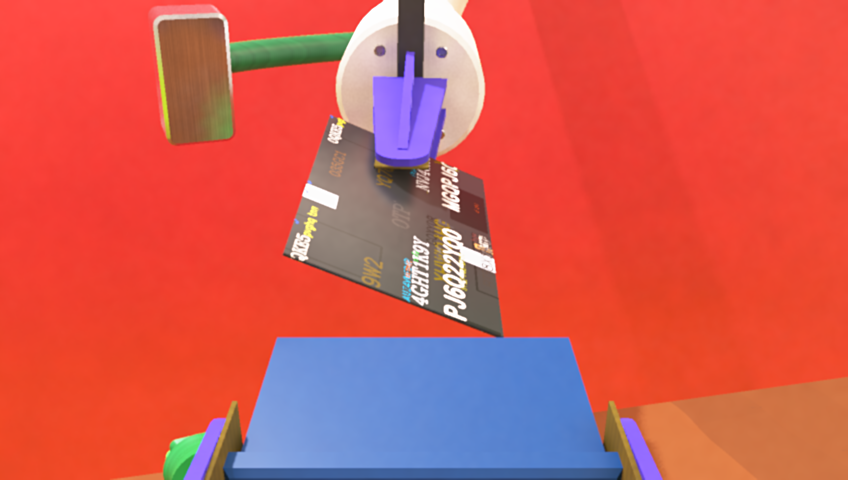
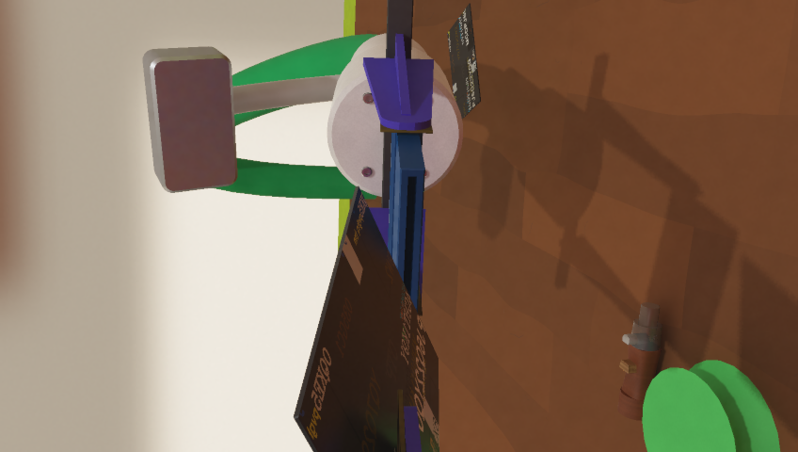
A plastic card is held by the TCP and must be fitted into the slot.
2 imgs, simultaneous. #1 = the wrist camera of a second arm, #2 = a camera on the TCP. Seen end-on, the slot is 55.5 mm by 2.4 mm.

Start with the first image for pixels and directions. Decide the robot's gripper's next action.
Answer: Tilt the plastic card's rear end 4° farther from the camera, pivoting on its tip. Turn it 24° clockwise, as seen from its rear end. Move the plastic card 6 mm right and 3 mm farther from the camera. Then push it straight in.

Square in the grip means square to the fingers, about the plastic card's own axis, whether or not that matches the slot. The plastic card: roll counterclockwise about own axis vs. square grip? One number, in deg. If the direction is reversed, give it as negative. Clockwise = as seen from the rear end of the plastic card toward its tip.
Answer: +23
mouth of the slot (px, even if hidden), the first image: (423, 350)
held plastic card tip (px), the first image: (396, 297)
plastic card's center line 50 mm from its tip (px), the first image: (403, 198)
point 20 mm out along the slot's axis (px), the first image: (423, 301)
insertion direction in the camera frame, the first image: [0.00, 0.42, -0.91]
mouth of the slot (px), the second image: (408, 268)
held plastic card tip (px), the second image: (399, 276)
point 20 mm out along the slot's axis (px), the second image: (411, 304)
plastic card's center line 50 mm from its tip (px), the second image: (387, 399)
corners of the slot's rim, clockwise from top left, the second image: (408, 176), (416, 176), (408, 351), (400, 351)
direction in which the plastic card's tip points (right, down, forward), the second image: [0.05, -0.41, 0.91]
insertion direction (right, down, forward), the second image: [-0.03, -0.40, 0.92]
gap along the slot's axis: 16 mm
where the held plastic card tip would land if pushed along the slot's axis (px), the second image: (397, 249)
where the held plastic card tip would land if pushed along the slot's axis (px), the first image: (393, 337)

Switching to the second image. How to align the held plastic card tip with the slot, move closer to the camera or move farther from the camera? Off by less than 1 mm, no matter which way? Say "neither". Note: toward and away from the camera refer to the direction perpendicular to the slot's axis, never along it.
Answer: farther

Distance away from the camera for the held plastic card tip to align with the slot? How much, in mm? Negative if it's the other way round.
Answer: +6

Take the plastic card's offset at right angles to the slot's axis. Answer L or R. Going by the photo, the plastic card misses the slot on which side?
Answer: L
